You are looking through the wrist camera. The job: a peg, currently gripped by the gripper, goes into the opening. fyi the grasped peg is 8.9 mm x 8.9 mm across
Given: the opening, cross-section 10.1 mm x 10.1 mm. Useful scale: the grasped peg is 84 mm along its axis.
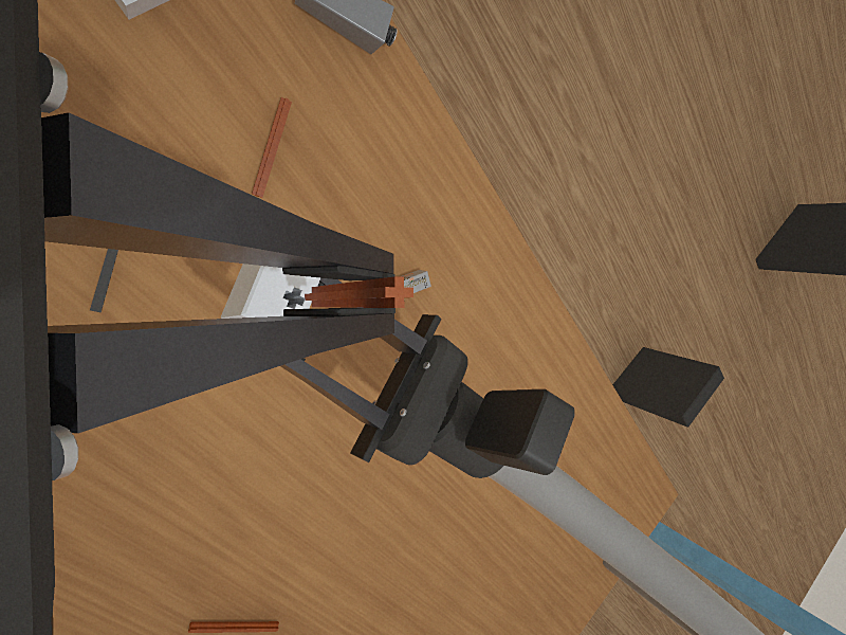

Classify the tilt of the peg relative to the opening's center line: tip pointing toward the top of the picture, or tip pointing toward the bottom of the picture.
up

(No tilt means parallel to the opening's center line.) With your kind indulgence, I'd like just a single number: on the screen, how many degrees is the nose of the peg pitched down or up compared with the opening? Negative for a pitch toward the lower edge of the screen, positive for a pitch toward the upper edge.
+2°

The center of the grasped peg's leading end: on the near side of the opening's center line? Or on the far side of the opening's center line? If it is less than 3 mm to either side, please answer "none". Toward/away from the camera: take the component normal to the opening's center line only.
none

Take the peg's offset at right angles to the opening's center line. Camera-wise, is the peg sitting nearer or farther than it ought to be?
farther

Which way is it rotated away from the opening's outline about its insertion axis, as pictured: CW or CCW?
CCW

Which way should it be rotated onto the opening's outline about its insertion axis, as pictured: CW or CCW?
CW

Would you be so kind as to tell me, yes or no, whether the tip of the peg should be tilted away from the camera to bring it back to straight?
No

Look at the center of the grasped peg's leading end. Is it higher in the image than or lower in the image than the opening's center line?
lower
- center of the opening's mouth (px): (294,298)
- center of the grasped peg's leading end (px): (314,297)
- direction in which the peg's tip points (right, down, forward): [-0.49, -0.02, 0.87]
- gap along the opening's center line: 24.3 mm
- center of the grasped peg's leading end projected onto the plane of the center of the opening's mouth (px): (298,300)
